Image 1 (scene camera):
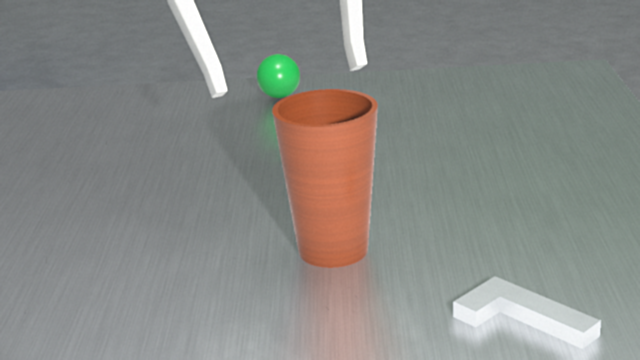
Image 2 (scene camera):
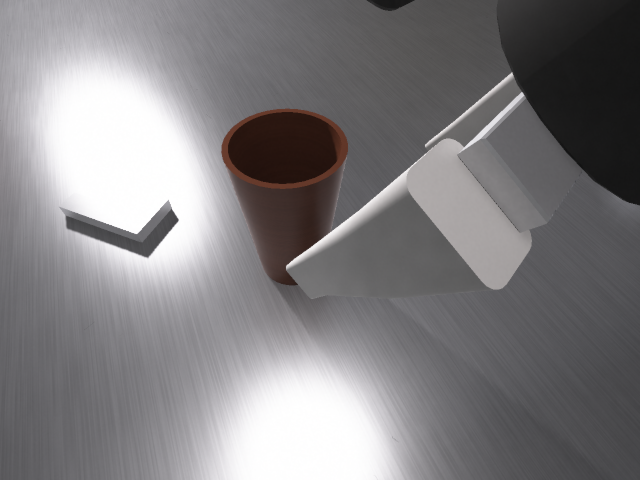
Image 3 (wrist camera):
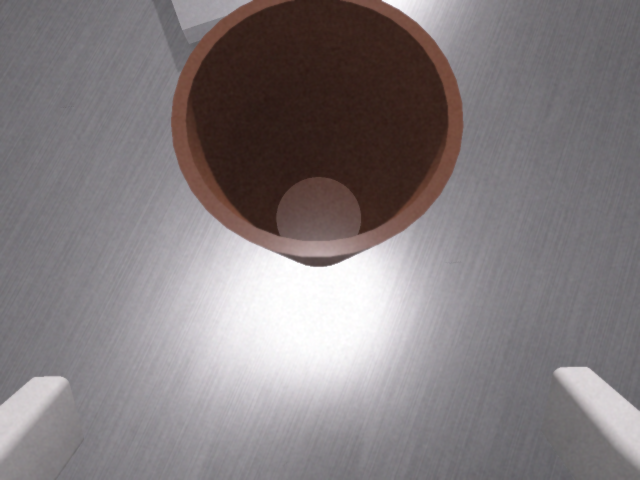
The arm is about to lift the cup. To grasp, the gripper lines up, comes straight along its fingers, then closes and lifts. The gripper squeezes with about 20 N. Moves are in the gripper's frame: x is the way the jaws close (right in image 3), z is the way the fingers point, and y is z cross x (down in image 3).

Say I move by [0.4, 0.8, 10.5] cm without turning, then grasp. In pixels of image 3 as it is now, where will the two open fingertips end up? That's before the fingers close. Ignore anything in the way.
[217, 259] and [431, 255]

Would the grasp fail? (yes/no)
yes

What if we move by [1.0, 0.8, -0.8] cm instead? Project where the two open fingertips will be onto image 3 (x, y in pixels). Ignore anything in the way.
[113, 470] and [608, 460]

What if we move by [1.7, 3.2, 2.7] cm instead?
[206, 430] and [535, 424]

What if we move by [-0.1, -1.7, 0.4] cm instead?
[67, 329] and [546, 321]

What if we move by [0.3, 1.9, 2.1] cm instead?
[144, 409] and [503, 402]

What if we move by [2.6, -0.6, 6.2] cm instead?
[246, 267] and [526, 262]
